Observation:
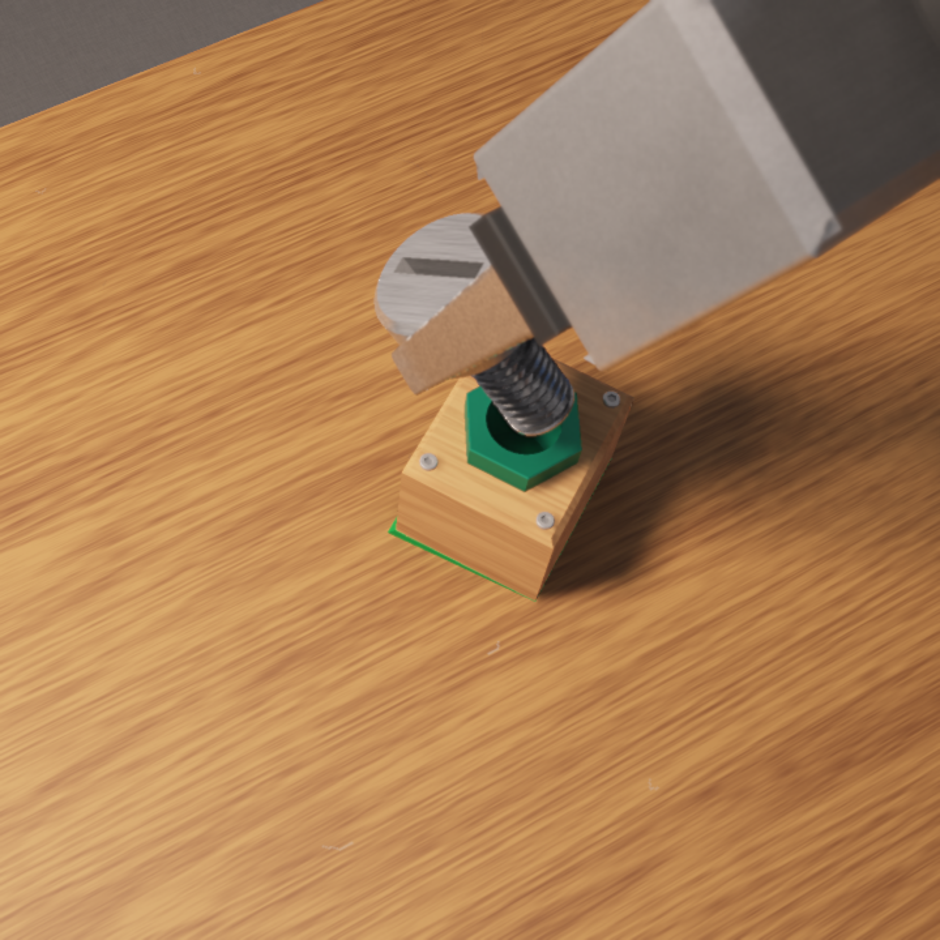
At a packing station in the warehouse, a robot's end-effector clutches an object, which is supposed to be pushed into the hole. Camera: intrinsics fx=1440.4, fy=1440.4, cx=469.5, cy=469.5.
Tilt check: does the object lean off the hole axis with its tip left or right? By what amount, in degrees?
34° right
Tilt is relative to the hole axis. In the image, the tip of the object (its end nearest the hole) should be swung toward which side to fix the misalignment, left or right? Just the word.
left
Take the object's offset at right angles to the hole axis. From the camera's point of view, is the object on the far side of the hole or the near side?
The near side
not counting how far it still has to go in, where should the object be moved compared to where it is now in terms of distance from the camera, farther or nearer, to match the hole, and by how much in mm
farther, 3.1 mm
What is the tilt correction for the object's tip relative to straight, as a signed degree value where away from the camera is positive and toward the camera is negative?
+3°
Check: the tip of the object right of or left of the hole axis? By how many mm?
4.0 mm right
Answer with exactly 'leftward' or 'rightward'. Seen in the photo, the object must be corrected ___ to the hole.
leftward
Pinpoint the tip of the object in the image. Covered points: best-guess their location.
(542, 406)
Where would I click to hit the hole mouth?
(524, 420)
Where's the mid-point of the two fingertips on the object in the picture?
(465, 339)
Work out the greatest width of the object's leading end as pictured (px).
67
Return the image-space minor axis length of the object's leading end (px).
47
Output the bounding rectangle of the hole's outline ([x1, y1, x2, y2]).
[485, 387, 562, 454]
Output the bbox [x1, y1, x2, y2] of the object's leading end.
[512, 379, 573, 434]
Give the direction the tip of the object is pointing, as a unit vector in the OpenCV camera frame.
[0.47, 0.54, 0.70]
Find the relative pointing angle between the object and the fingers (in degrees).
61
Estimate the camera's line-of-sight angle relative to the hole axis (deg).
29
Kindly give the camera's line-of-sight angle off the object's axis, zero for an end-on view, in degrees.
46
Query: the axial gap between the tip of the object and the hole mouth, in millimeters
15.3
